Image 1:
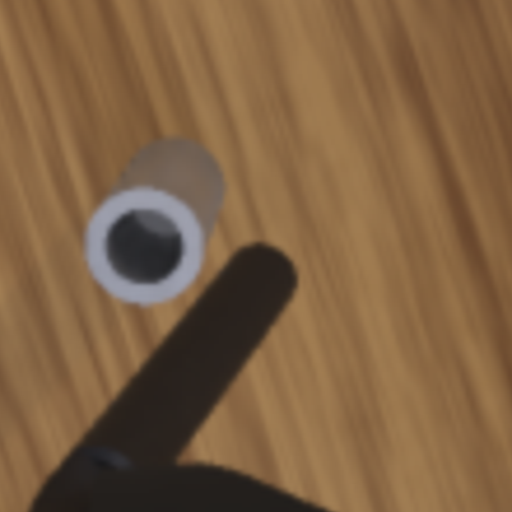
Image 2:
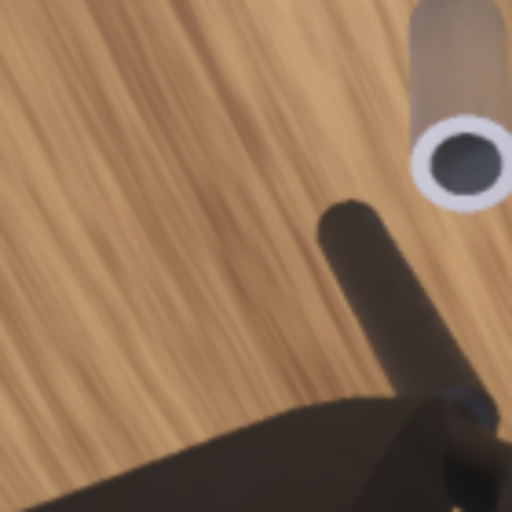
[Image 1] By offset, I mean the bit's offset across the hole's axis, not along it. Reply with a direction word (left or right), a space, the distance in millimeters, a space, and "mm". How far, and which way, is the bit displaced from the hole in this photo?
right 9.4 mm

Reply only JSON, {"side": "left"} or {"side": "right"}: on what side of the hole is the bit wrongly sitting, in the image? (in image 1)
{"side": "right"}

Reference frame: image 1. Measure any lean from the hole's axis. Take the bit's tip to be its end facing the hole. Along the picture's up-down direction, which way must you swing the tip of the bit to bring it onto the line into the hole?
Downward

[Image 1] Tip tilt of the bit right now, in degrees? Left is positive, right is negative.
-13°

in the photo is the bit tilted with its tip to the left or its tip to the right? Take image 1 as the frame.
right

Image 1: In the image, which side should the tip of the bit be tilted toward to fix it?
Left
